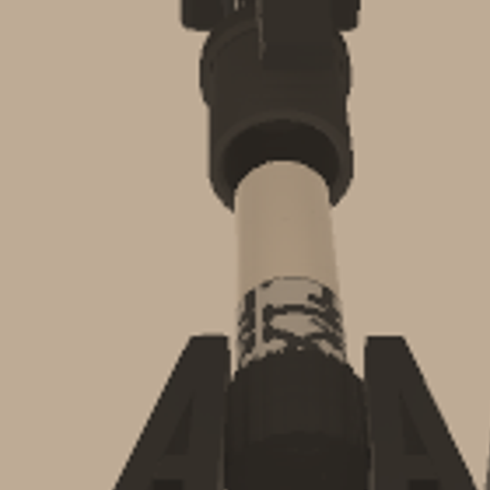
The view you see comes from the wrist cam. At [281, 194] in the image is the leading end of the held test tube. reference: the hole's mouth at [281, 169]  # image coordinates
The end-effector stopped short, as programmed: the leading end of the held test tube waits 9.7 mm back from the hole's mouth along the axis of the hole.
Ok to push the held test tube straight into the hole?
Not yet. Shift the held test tube 3.6 mm further from the camera. Then push it straight in.
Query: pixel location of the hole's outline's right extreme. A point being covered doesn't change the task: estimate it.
[339, 166]
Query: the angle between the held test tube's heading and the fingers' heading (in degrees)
5
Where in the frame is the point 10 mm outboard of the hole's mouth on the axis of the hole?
[284, 217]
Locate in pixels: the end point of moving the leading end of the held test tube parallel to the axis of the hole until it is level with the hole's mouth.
[279, 148]
